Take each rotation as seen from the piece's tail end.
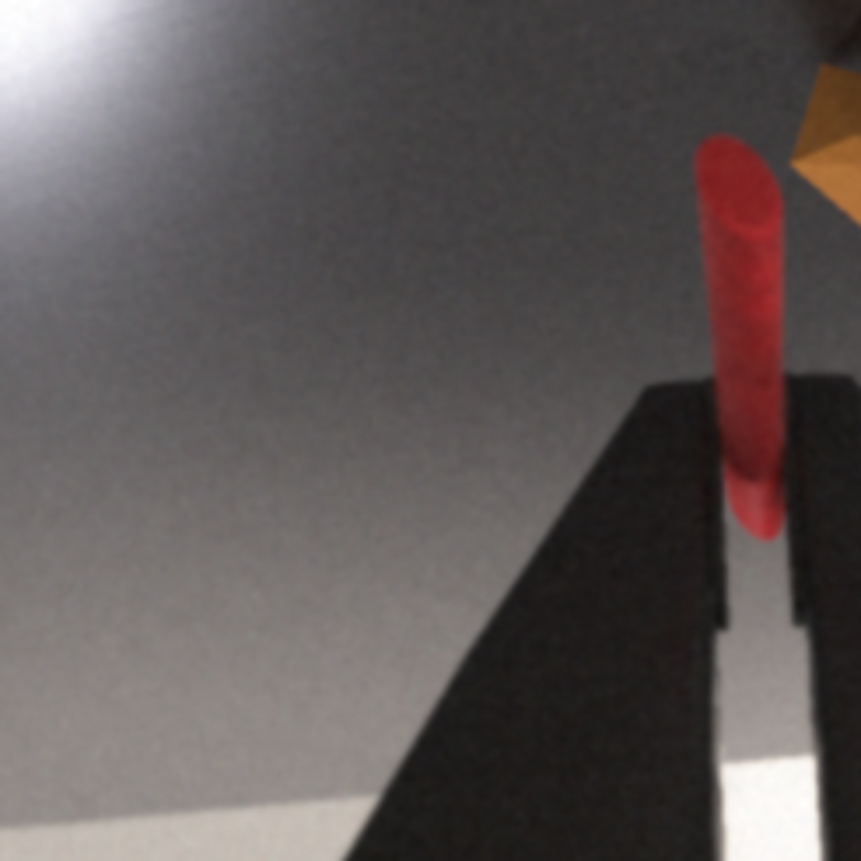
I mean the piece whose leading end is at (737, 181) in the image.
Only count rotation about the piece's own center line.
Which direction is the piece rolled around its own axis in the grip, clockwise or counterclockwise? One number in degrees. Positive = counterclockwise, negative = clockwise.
-21
